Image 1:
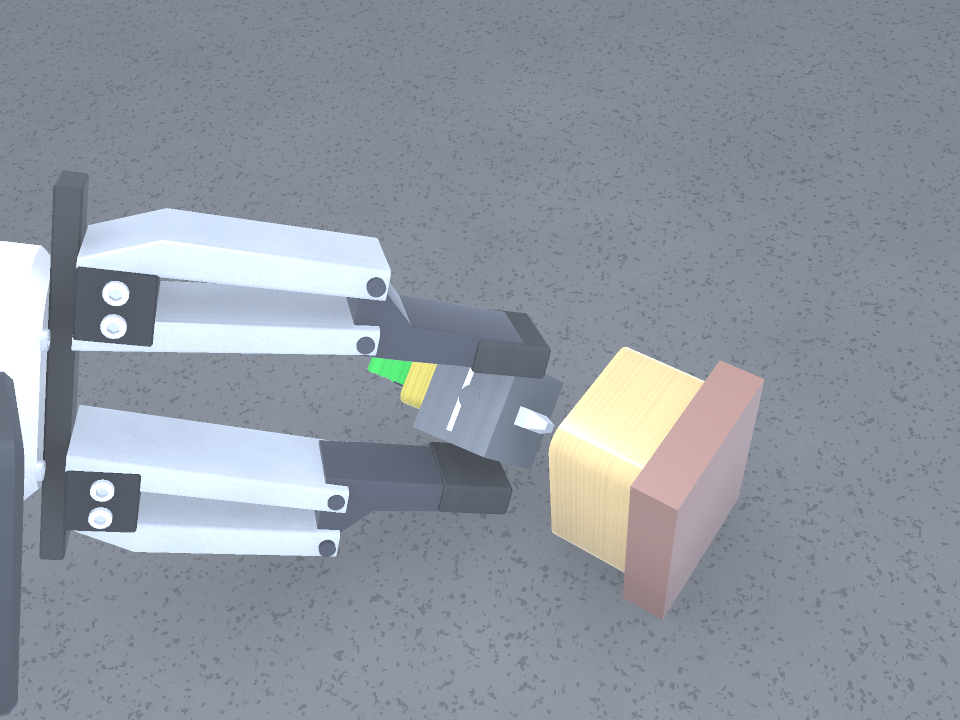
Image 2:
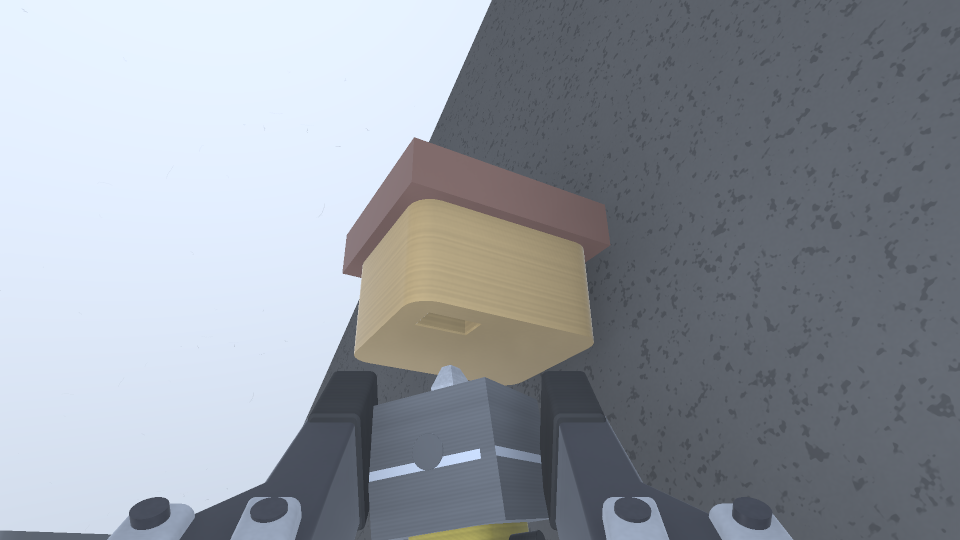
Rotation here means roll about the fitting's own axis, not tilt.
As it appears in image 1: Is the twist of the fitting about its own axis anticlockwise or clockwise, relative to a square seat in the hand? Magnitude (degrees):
26° clockwise
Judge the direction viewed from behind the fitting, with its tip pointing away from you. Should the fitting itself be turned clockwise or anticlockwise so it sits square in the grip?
Clockwise
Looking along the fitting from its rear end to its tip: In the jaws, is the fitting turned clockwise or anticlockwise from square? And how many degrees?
26° anticlockwise
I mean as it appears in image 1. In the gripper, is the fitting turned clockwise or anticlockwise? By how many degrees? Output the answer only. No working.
26° clockwise
